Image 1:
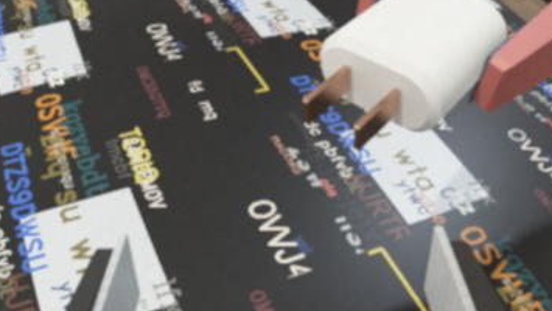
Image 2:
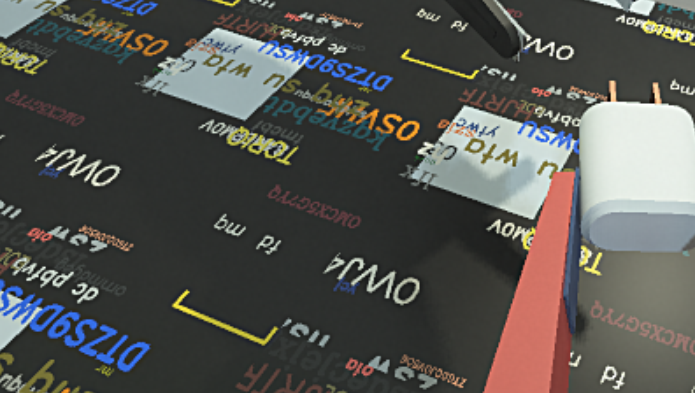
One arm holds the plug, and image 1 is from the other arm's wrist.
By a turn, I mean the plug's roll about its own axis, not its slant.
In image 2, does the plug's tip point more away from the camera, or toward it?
Away
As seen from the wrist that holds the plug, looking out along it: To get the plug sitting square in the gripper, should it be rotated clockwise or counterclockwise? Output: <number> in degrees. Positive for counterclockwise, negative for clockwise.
9
